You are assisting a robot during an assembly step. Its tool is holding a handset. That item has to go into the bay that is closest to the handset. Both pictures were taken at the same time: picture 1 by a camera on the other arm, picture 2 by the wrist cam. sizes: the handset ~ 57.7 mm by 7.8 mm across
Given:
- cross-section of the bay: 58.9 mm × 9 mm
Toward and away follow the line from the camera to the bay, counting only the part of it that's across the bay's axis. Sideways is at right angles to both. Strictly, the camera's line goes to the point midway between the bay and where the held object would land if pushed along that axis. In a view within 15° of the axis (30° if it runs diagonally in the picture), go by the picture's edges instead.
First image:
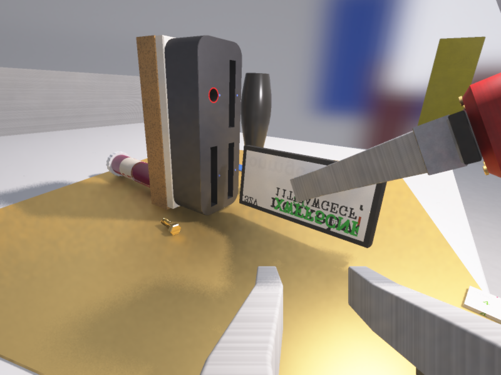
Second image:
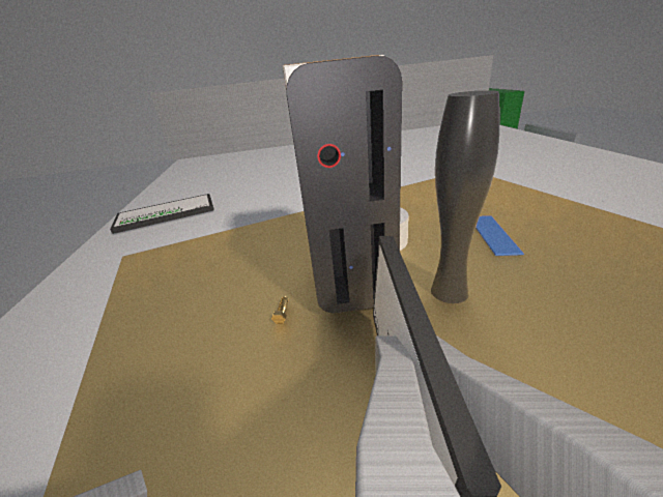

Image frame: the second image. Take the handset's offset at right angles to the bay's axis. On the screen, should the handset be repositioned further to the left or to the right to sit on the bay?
It should be repositioned further to the right.
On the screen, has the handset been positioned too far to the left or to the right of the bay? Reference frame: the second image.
It has been positioned too far to the left.
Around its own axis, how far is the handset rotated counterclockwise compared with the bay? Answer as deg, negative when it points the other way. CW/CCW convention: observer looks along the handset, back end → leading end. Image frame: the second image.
-6
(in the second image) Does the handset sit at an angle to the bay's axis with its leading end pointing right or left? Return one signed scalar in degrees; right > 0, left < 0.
4
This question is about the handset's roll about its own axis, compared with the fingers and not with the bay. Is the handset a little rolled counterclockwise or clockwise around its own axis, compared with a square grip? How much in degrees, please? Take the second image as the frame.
0°
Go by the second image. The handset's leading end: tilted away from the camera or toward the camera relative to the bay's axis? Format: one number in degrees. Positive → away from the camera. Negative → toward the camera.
2
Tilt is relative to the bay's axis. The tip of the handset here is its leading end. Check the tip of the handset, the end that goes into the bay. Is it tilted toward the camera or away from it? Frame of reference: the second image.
Away from it
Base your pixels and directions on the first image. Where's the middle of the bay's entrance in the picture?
(230, 171)
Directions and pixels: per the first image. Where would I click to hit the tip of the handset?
(243, 174)
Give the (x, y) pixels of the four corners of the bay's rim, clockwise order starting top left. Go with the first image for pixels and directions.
(228, 143), (234, 142), (232, 196), (227, 199)
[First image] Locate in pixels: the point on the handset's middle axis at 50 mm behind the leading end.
(286, 185)
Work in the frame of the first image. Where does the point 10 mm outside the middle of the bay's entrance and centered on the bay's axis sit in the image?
(238, 173)
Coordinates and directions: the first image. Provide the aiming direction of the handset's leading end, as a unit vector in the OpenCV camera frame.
[-0.77, -0.24, 0.59]
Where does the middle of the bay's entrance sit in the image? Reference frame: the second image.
(378, 263)
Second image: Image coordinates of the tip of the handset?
(381, 277)
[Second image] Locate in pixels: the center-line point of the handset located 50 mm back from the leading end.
(399, 336)
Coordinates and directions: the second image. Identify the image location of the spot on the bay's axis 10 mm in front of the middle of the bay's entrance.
(382, 271)
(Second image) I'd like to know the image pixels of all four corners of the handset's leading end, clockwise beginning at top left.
(381, 237), (390, 237), (382, 312), (374, 312)
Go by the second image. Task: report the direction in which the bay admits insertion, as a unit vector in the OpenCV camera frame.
[-0.11, -0.49, 0.87]
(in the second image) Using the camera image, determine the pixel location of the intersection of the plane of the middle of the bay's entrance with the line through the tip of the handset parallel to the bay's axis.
(375, 262)
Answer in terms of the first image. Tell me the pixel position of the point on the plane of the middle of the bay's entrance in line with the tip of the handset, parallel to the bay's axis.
(229, 171)
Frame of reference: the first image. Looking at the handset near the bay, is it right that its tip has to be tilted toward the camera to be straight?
Yes
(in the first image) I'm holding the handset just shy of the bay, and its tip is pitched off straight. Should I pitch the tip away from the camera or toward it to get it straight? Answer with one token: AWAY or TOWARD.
TOWARD
